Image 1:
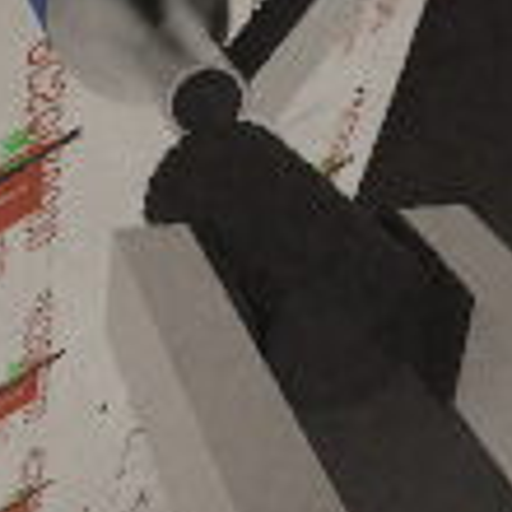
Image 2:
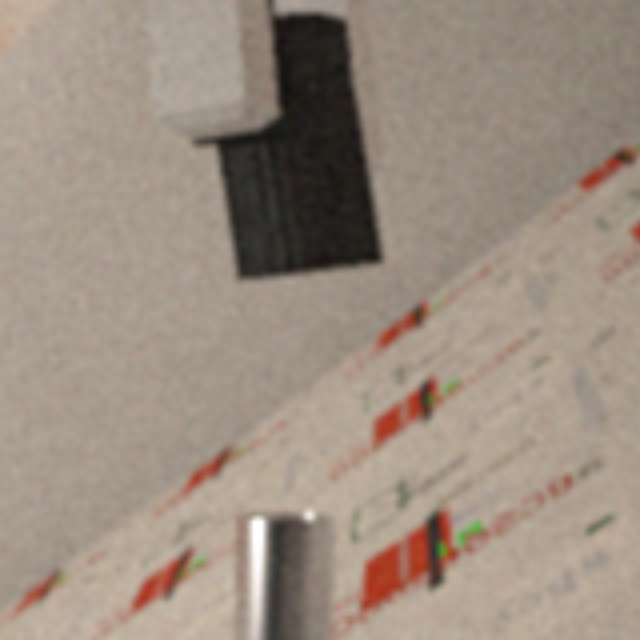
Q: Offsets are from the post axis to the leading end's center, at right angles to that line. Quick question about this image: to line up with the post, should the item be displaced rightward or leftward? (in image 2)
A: It should be displaced leftward.

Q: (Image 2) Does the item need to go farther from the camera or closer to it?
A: Closer to the camera, by 6.0 mm.

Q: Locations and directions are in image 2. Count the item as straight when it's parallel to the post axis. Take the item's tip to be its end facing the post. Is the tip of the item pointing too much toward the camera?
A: No

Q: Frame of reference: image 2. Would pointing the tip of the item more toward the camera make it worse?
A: No

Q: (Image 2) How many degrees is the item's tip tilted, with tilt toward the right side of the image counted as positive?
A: 6°
